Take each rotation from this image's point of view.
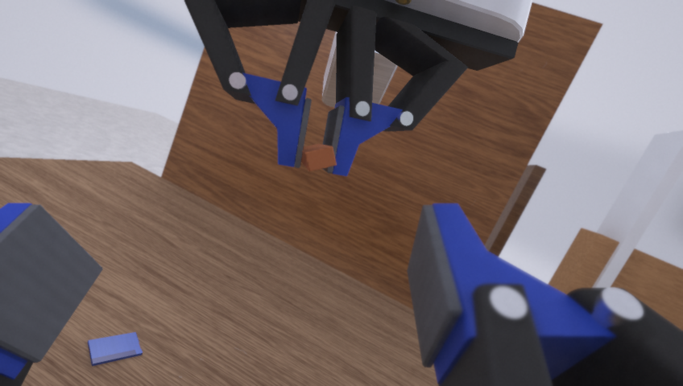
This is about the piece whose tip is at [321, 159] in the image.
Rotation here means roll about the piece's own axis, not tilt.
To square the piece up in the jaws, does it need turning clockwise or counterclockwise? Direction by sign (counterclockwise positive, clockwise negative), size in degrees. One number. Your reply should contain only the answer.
-23
